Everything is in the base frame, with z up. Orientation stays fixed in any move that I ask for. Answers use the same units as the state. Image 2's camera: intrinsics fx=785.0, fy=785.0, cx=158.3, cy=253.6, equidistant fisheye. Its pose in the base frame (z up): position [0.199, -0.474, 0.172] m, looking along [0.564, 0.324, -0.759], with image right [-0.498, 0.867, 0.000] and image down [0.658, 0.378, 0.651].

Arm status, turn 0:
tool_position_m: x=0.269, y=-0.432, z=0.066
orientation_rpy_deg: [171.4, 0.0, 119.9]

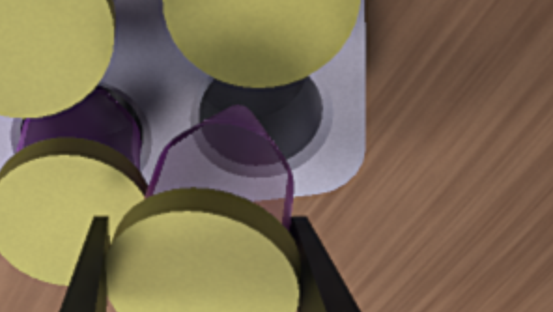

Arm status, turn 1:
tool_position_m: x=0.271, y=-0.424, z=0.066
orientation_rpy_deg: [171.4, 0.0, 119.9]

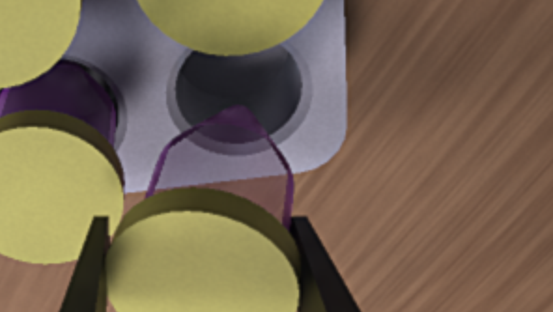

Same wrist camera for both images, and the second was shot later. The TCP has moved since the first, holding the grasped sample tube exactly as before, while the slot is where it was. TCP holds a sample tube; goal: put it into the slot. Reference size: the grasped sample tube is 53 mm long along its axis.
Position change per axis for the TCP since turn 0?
x=0.002, y=0.008, z=0.000
